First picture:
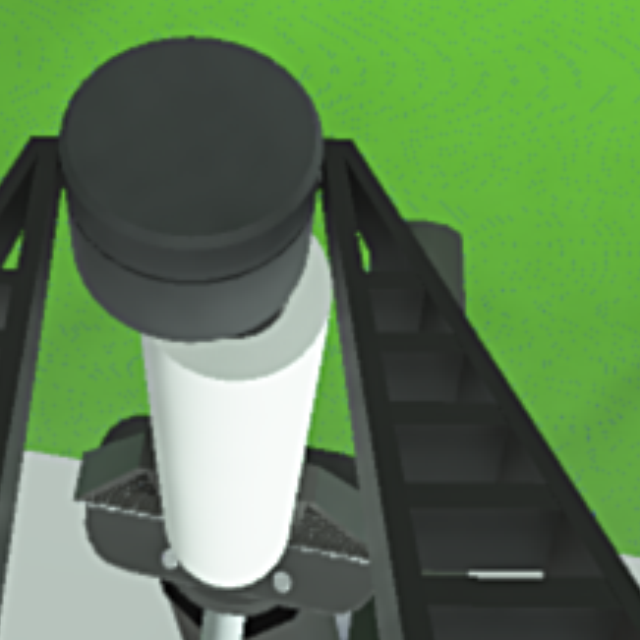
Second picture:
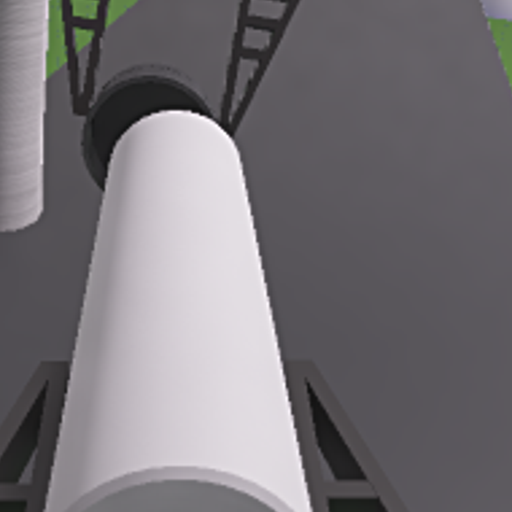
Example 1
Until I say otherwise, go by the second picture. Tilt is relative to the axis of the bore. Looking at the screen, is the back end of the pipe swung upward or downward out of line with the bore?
downward
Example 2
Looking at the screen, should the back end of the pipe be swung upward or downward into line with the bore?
upward
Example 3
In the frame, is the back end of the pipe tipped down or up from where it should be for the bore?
down
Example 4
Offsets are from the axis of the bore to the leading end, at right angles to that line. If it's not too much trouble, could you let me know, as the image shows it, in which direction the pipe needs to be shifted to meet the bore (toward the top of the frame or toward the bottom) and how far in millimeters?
Toward the top of the frame, 3.4 mm
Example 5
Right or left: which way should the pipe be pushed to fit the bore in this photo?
It should be pushed to the left.
